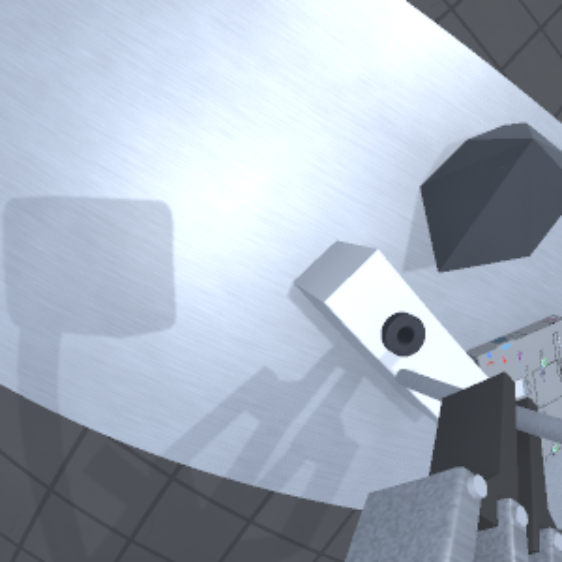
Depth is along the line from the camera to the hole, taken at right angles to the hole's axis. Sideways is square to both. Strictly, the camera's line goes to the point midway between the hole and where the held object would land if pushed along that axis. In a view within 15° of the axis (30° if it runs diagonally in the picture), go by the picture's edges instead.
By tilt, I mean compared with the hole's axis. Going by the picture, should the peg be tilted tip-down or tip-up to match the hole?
tip-up
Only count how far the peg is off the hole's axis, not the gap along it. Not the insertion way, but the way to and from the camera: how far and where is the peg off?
2 mm too close to the camera
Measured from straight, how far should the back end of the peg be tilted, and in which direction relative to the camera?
4.4°, toward the camera
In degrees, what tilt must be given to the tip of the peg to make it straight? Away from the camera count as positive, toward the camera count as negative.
+4.4°
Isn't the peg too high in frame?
No
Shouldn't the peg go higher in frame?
Yes
